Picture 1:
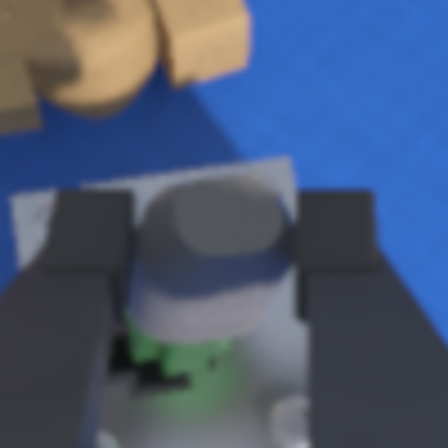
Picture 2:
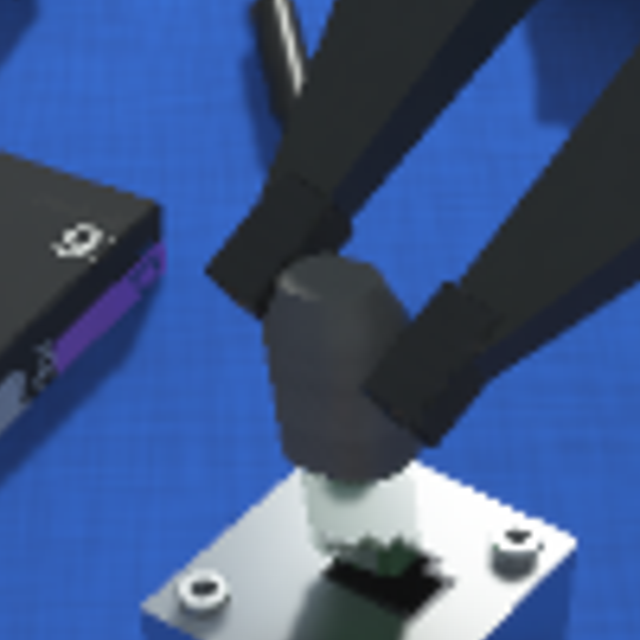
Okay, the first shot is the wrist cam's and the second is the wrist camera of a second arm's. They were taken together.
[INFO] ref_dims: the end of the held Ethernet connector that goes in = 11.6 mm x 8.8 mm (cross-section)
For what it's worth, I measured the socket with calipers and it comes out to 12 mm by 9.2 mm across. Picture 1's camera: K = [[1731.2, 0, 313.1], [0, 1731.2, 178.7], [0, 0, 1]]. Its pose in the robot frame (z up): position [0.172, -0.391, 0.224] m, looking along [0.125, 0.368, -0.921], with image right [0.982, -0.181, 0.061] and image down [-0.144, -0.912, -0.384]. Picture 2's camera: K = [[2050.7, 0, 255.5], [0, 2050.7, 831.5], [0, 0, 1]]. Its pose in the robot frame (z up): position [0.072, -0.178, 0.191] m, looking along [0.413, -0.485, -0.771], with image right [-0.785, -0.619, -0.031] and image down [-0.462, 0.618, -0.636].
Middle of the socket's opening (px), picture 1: (153, 341)
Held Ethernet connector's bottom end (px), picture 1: (177, 330)
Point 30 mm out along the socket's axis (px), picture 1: (146, 258)
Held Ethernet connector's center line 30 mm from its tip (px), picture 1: (217, 240)
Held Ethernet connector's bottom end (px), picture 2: (367, 551)
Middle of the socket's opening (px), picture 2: (388, 578)
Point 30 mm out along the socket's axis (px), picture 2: (393, 378)
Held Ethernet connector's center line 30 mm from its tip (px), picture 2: (337, 334)
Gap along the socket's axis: 2.7 mm
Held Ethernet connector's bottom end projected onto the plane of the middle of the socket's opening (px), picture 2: (367, 568)
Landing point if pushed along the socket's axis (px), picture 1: (177, 336)
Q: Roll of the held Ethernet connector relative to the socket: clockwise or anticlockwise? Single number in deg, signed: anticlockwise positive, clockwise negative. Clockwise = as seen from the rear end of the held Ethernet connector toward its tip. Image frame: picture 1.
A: 0.1
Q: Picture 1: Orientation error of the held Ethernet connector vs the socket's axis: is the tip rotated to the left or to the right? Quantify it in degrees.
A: Left, 8.9°
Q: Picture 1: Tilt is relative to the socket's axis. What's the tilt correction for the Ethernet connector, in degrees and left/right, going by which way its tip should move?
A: 8.9° right
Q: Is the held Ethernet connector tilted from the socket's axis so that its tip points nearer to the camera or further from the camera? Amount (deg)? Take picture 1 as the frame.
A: Nearer, 0.5°
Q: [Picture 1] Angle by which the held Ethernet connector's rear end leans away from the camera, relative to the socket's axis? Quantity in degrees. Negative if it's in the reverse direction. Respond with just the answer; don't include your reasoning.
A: 0.5
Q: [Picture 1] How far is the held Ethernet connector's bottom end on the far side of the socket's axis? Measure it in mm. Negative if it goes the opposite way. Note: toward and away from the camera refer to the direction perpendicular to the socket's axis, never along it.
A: 0.4
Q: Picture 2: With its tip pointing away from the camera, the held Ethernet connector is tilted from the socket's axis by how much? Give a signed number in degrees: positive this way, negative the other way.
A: -5.4
